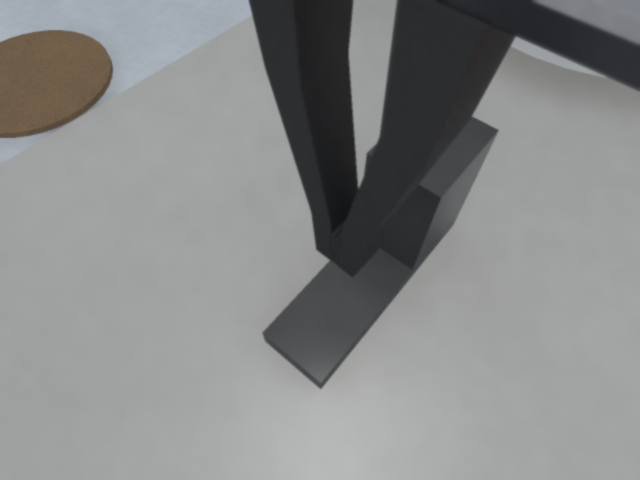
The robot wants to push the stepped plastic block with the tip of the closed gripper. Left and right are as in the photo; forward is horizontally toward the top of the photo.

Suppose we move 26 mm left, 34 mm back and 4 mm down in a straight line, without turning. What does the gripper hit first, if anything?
Nothing
